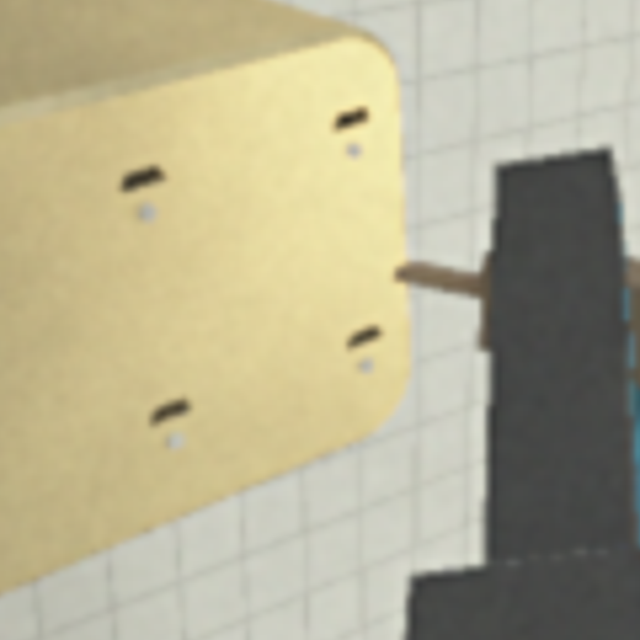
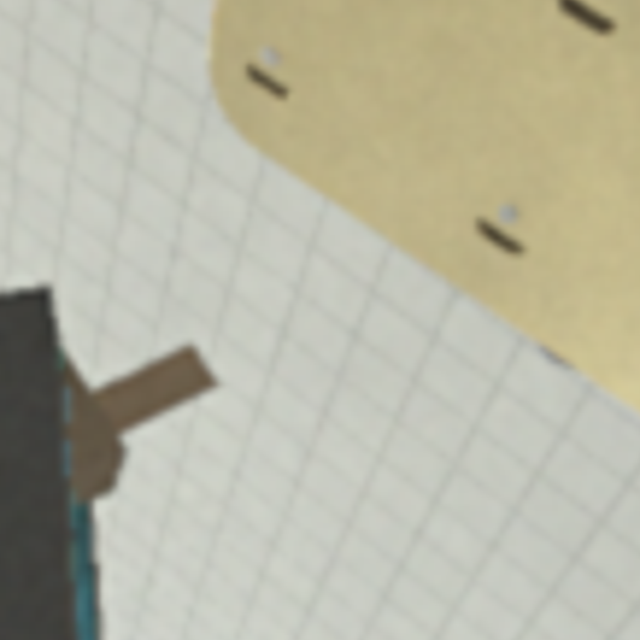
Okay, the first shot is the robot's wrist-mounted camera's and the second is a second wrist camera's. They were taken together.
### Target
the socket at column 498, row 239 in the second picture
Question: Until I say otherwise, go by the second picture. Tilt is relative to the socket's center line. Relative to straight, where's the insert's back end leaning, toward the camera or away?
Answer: It's leaning away from the camera.
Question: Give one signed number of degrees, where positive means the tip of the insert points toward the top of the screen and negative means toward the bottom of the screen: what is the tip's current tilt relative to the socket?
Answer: -16
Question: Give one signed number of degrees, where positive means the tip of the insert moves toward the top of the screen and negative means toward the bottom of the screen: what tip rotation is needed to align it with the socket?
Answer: 16
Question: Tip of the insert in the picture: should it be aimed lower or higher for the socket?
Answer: higher
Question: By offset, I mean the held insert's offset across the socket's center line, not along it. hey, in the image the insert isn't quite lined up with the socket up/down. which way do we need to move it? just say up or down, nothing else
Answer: down
